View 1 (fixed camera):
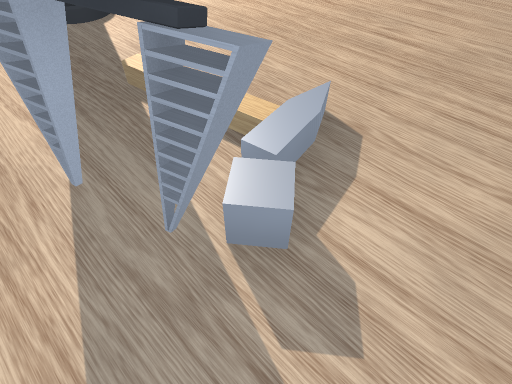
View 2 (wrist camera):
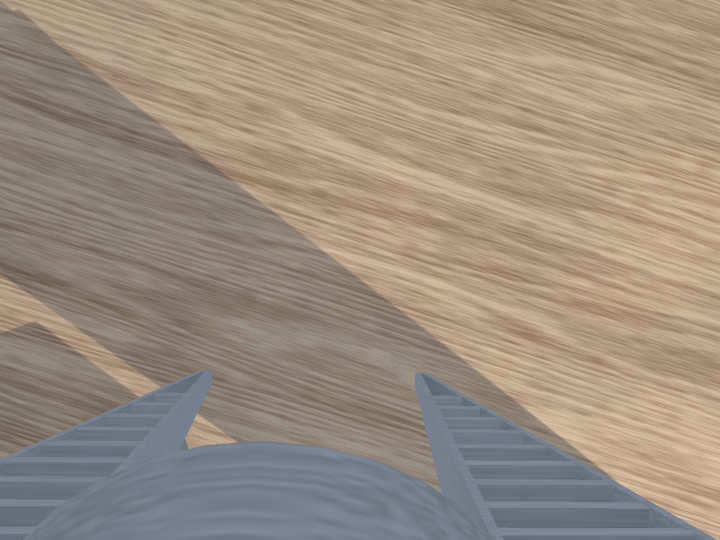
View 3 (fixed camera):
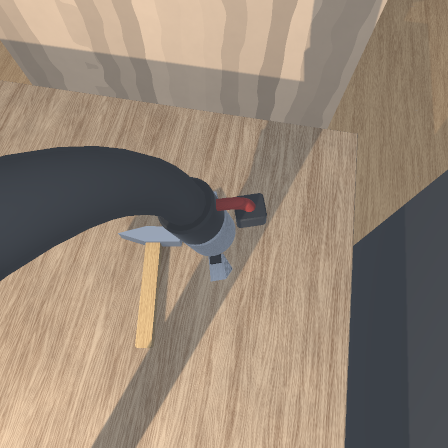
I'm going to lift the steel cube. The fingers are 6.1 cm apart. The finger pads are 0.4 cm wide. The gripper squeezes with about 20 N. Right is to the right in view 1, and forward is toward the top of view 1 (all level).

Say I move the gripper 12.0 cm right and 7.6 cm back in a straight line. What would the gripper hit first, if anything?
Nothing
